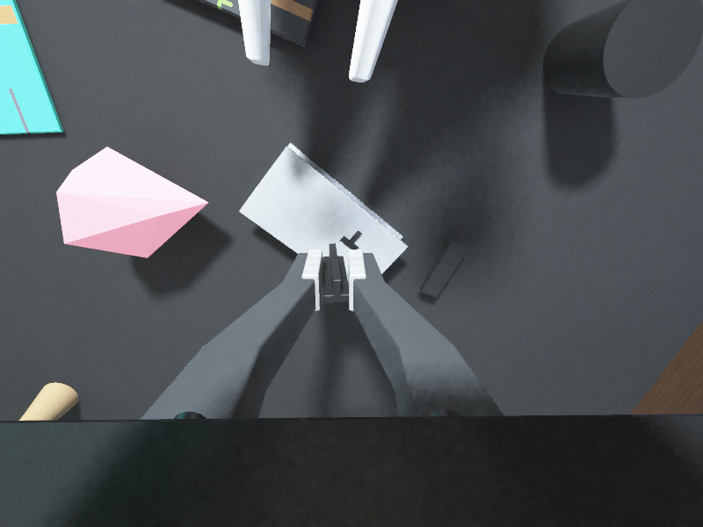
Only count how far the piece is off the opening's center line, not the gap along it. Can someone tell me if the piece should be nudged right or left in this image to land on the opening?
It should be nudged right.

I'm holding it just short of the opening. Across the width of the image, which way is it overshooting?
To the left.

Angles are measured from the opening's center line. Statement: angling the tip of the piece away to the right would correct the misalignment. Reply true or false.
true

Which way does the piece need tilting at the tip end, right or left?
Right

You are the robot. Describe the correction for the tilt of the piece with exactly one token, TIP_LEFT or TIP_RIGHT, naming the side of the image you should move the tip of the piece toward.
TIP_RIGHT

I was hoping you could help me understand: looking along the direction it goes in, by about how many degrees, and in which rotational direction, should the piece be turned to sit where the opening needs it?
40° clockwise

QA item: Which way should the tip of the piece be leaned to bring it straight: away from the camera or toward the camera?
The tip should be leaned 3° away from the camera.
